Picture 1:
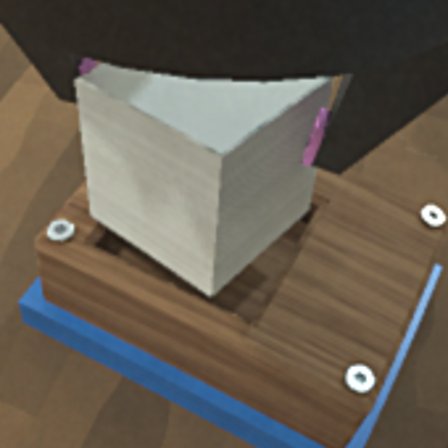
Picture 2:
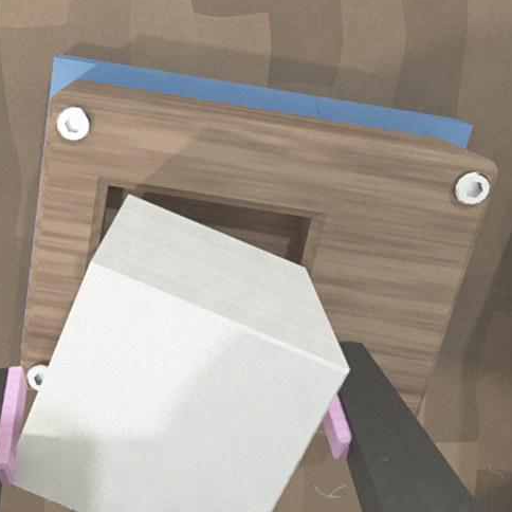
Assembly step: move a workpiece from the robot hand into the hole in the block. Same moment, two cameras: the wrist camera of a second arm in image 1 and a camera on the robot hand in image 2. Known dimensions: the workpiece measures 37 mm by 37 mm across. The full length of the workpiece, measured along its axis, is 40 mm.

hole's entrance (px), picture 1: (211, 218)
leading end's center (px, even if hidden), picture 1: (201, 212)
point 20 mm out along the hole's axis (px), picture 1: (220, 160)
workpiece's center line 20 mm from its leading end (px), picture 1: (203, 148)
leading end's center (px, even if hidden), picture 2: (180, 310)
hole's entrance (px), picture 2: (192, 299)
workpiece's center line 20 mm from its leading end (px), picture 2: (174, 359)
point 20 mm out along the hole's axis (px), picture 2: (196, 349)
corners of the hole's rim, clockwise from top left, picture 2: (106, 187), (314, 221), (269, 400), (80, 370)
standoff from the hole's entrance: 2 mm
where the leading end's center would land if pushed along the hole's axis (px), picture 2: (179, 305)
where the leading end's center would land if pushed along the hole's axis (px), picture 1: (200, 219)
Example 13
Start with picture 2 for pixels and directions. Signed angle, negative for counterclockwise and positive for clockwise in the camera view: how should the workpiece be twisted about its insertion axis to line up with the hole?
-13°
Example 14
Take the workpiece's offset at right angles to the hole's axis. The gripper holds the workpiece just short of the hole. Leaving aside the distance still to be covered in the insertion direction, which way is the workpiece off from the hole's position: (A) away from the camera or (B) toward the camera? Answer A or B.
A
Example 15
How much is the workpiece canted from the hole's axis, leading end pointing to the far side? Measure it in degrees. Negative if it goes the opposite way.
3
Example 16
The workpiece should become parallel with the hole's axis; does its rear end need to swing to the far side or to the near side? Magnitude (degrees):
far side, 3°
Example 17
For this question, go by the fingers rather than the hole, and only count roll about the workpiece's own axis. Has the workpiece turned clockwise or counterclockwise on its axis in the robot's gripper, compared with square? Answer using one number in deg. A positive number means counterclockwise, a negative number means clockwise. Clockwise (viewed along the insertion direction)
-27
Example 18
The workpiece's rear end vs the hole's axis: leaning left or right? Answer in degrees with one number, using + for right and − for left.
-4
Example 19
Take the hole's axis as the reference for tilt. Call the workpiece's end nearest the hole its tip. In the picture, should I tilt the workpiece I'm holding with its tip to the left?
Yes
